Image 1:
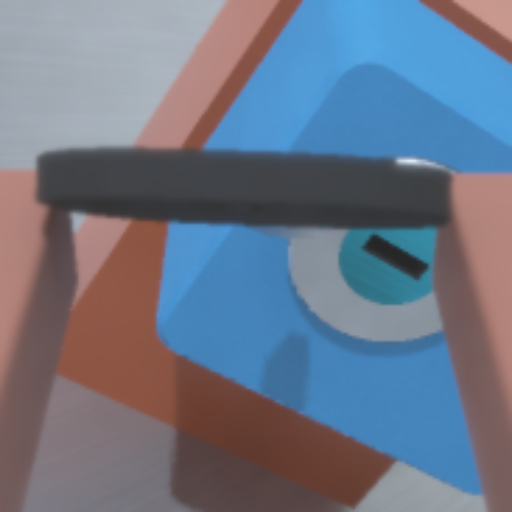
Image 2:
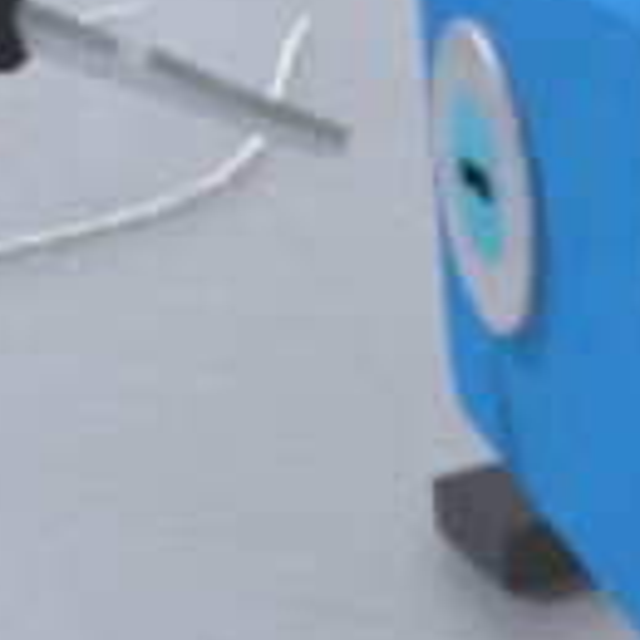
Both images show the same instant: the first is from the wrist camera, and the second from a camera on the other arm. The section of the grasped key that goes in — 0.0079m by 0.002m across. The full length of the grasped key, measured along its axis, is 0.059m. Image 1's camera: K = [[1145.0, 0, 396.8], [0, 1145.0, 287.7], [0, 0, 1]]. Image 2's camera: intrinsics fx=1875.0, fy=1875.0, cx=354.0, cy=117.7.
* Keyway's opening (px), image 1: (395, 257)
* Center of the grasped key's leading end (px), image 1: (306, 229)
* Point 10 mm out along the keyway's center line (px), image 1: (404, 302)
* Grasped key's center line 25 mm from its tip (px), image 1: (282, 213)
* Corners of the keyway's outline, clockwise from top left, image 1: (373, 232), (430, 265), (417, 280), (360, 248)
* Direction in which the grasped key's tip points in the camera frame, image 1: [0.00, 0.00, 1.00]
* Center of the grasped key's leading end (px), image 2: (348, 144)
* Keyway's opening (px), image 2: (475, 179)
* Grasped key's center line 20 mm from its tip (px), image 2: (136, 66)
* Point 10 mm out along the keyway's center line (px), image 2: (356, 198)
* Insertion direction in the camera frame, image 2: [0.97, -0.14, 0.21]
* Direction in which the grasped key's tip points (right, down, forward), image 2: [0.93, 0.34, -0.10]
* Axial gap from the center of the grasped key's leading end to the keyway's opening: 7 mm
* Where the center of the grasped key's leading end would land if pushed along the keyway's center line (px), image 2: (428, 132)
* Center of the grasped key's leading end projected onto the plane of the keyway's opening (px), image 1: (303, 198)
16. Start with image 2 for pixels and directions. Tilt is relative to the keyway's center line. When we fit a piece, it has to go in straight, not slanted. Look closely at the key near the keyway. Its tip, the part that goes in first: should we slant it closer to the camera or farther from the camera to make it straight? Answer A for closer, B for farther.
B
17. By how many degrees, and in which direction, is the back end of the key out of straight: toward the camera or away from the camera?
17.9°, away from the camera
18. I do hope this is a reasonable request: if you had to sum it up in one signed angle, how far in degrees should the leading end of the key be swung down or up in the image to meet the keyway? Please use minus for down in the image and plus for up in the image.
+29.0°
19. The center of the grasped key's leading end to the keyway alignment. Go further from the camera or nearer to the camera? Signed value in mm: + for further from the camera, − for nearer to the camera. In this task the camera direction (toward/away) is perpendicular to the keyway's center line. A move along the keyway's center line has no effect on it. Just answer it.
-13
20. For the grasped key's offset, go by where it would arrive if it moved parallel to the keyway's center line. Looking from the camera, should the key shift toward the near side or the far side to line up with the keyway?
Near side
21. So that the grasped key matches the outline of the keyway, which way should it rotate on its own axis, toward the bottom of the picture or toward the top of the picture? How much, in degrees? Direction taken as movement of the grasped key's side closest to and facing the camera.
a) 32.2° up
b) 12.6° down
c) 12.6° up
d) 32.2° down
d
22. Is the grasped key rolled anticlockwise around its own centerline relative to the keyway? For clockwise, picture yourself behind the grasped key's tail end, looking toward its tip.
Yes
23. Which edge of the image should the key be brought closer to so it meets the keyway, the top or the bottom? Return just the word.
bottom
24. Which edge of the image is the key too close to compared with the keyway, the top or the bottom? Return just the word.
top
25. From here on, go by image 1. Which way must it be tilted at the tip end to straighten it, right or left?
left
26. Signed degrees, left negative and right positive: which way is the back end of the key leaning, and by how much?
-2.0°
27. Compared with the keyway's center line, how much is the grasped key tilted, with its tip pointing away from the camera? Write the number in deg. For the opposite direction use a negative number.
33.6
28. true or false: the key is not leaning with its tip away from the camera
false
